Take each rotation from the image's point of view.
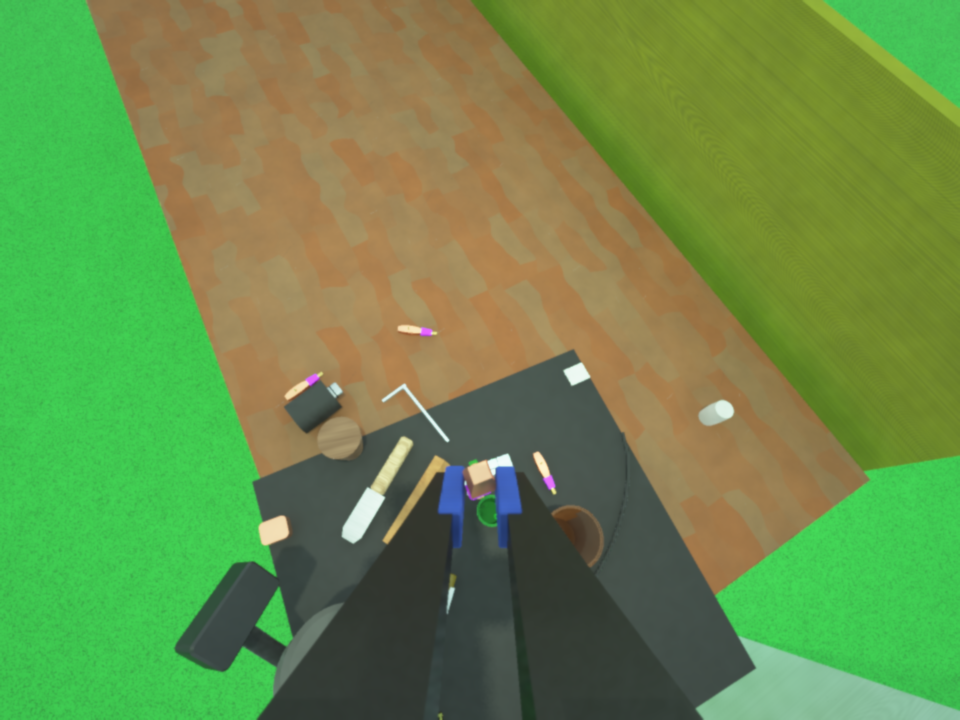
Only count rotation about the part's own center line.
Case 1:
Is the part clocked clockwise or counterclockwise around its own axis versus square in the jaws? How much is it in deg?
counterclockwise, 21.2°
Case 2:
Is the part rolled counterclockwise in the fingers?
yes
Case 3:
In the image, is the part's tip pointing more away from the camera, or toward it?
away
